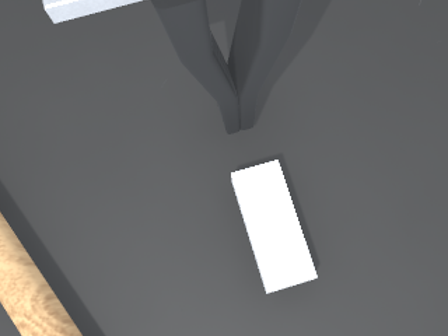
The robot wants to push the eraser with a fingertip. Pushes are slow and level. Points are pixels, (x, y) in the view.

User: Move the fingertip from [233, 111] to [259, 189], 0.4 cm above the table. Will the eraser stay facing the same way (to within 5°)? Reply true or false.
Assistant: true
